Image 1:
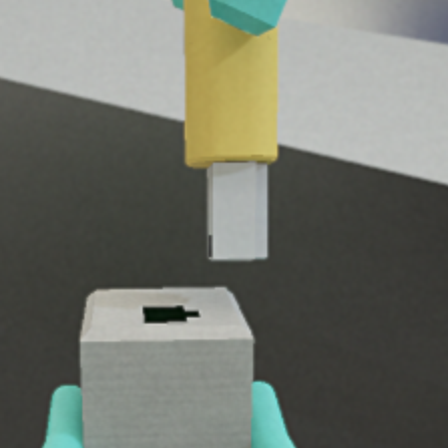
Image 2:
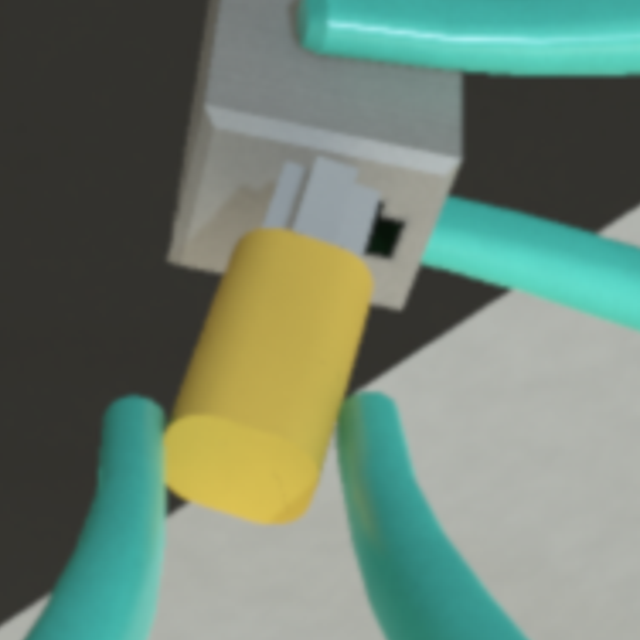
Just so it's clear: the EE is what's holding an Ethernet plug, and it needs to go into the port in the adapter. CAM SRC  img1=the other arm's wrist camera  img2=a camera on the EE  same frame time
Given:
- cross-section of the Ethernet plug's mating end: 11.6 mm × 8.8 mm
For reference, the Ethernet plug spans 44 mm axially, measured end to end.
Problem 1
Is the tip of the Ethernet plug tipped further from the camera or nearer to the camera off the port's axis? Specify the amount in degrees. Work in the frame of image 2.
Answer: 1 deg further
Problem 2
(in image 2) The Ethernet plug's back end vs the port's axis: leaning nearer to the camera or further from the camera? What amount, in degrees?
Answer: 1 deg nearer
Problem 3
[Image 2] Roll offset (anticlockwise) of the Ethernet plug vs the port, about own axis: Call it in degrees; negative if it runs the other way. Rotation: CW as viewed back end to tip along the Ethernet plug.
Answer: 0
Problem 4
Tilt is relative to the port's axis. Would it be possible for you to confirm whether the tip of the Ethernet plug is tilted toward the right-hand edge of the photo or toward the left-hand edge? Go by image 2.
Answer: It is tilted toward the right-hand edge.
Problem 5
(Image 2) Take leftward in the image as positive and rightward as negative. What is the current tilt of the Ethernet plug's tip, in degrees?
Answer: -9°
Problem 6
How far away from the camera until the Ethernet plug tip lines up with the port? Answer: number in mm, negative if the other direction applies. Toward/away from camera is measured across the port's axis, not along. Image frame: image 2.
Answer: 12.0
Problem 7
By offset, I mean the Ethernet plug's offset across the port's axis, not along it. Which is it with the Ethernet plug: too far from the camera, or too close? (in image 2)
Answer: Too close to the camera, 12.0 mm.
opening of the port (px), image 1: (164, 314)
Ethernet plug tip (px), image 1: (230, 259)
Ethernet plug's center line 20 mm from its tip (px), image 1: (230, 131)
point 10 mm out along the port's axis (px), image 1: (164, 251)
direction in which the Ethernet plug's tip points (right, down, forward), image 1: [0.02, 0.98, 0.21]
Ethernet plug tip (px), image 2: (327, 196)
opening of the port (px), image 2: (353, 231)
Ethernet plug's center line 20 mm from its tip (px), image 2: (290, 310)
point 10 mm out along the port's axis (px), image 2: (350, 286)
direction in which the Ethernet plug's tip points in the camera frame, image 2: [0.26, -0.74, 0.63]
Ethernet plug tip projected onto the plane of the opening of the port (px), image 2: (330, 154)
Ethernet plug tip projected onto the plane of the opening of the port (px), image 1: (230, 305)
